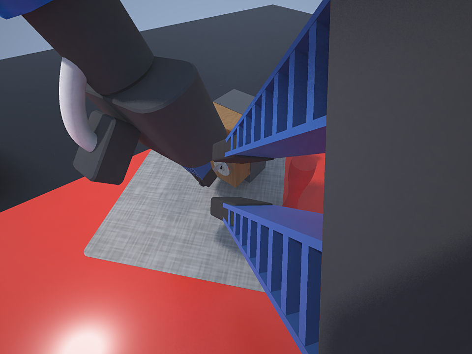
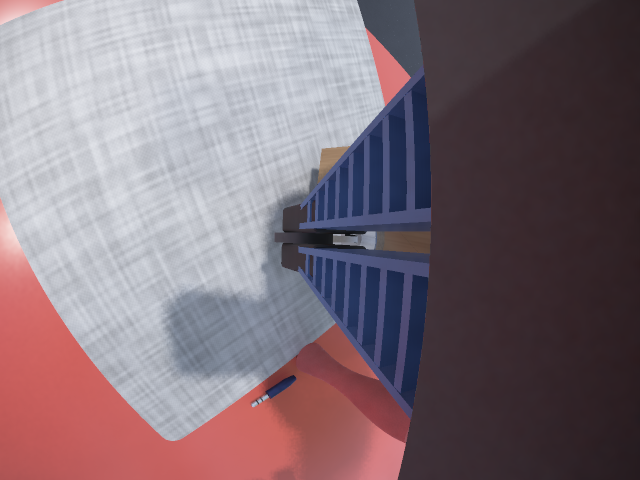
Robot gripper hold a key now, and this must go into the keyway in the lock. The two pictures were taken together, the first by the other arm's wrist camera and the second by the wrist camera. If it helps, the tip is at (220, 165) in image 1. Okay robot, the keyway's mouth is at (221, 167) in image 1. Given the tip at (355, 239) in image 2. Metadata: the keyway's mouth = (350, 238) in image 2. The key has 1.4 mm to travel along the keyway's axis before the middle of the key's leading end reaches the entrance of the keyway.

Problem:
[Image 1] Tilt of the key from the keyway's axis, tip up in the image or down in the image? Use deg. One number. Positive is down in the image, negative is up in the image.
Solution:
0
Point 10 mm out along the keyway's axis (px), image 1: (216, 171)
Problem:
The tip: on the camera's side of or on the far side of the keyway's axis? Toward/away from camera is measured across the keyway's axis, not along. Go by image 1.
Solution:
Camera's side
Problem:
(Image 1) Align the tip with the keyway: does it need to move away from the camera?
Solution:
Yes
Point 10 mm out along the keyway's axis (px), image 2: (335, 237)
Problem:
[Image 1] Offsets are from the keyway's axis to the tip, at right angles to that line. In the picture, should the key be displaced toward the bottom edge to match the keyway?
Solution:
Yes
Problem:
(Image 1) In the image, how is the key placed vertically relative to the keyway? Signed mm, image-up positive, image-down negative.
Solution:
+3 mm
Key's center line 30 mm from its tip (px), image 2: (302, 238)
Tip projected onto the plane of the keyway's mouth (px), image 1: (220, 165)
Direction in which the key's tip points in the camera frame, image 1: [0.63, -0.59, 0.51]
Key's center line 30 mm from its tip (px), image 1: (204, 178)
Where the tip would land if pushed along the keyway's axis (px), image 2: (357, 239)
